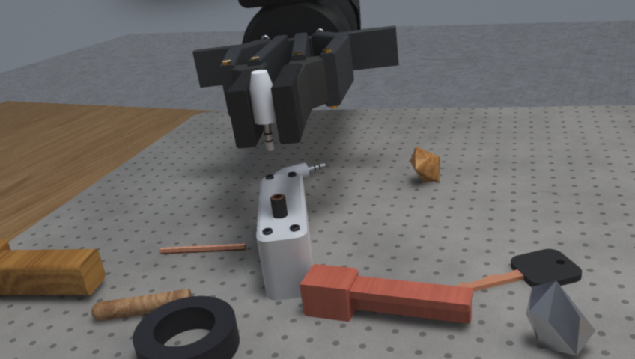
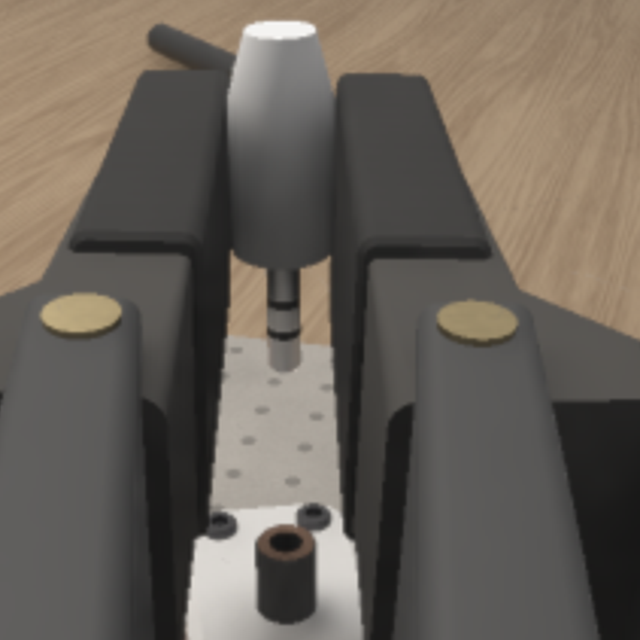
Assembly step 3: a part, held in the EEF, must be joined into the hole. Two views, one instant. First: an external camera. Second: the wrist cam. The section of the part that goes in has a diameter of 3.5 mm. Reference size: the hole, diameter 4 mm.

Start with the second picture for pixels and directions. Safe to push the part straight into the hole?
Yes. It's lined up and straight, so slide it straight in.
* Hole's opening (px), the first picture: (277, 196)
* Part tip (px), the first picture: (270, 149)
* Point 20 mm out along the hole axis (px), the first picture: (271, 157)
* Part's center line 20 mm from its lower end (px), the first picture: (264, 107)
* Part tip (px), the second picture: (284, 367)
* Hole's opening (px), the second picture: (285, 542)
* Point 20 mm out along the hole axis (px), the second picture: (284, 397)
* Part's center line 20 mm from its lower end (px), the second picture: (282, 191)
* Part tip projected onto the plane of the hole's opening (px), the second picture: (285, 542)
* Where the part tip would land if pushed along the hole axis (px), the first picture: (277, 196)
